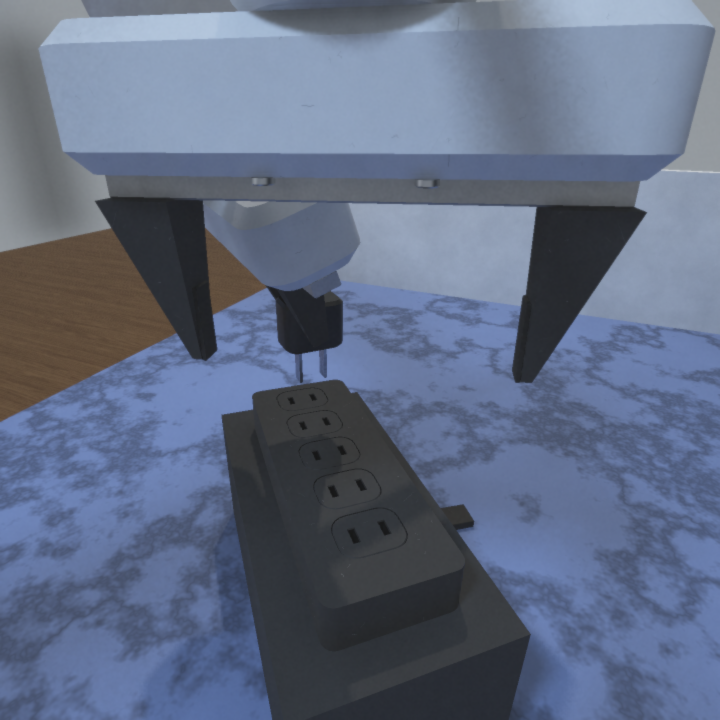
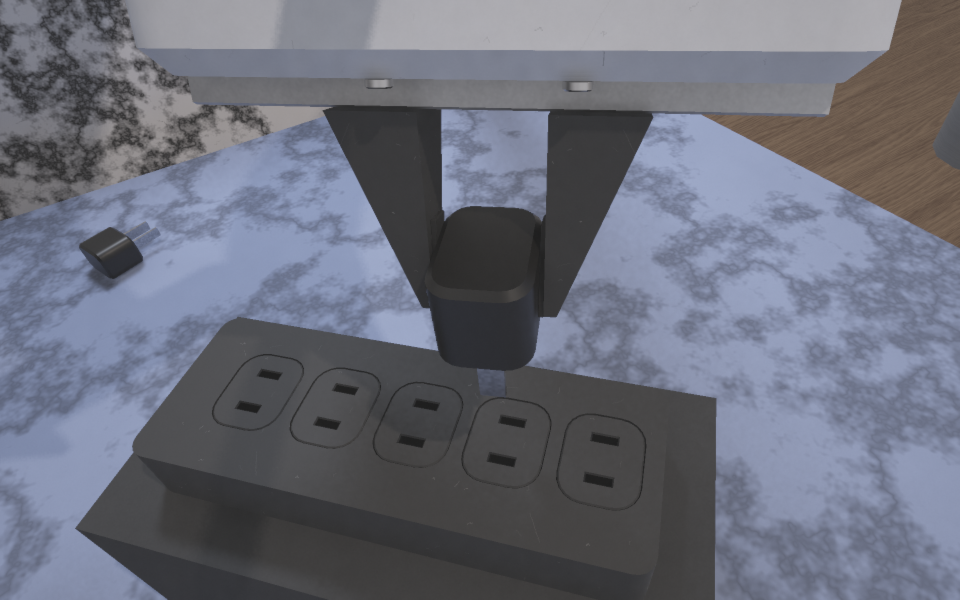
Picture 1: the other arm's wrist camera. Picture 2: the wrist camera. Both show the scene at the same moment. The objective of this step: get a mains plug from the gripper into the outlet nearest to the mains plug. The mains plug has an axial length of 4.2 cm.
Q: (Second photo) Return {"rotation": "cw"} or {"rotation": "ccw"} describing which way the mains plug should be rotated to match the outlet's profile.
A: {"rotation": "cw"}
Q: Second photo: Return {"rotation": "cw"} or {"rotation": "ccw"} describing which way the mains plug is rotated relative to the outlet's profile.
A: {"rotation": "ccw"}
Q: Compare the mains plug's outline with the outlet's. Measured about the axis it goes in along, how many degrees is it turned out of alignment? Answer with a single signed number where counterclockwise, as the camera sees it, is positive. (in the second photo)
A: +6.1 degrees
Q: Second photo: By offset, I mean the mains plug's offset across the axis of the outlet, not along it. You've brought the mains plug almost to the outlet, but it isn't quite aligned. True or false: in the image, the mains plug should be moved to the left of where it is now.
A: False
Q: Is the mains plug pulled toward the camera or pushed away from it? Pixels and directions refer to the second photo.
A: pushed
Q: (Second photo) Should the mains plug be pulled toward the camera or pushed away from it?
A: pulled
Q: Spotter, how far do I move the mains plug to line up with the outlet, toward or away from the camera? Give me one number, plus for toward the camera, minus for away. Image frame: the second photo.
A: +1.7 mm
